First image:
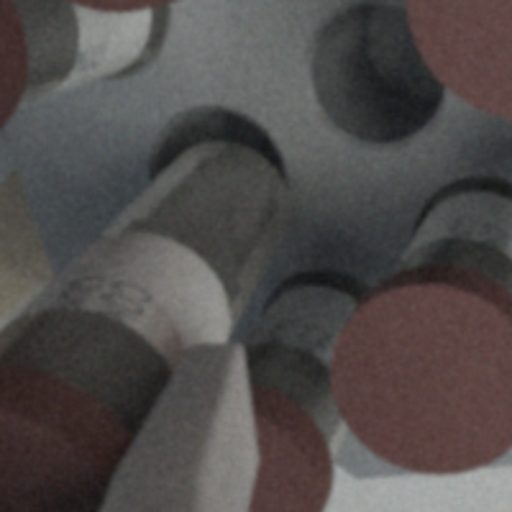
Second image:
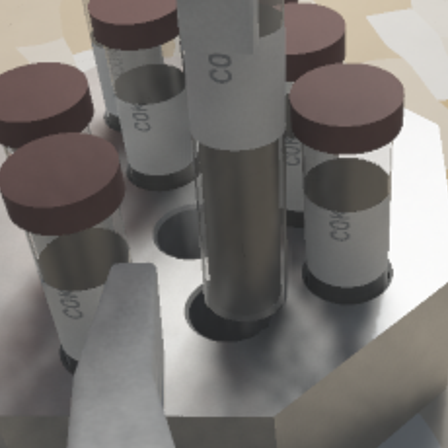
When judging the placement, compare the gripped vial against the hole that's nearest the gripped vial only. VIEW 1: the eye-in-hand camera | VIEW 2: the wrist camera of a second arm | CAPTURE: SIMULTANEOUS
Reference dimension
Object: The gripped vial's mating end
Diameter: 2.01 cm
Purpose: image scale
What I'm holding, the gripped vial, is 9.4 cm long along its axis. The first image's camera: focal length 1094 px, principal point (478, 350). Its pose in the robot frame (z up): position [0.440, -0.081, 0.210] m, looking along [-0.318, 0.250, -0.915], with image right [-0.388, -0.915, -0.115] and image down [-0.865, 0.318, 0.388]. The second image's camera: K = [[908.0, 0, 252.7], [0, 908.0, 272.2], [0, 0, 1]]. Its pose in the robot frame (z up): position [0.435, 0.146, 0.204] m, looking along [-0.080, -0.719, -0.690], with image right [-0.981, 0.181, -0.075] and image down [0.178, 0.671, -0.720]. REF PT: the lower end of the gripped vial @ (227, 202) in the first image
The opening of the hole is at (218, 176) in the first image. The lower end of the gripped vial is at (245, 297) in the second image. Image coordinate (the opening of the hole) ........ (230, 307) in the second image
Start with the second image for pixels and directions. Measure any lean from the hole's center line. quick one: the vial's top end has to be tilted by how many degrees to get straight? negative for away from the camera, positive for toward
+6°
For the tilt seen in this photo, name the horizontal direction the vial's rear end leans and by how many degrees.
Right, 3°
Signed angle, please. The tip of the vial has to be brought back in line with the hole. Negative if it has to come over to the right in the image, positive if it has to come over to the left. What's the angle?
-3°
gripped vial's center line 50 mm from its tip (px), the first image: (136, 324)
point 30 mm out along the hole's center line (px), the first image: (143, 231)
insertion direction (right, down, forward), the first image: [0.12, -0.39, 0.91]
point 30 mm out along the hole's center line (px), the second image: (218, 212)
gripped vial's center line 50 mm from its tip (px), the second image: (237, 111)
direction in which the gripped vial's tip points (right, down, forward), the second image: [0.03, 0.79, 0.61]
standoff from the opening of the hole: 2.1 mm
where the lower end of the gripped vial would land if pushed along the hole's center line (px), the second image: (246, 303)
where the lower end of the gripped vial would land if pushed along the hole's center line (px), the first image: (231, 199)
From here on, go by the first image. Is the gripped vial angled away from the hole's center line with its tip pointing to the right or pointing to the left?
left
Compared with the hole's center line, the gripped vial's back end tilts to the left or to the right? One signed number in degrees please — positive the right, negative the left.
7
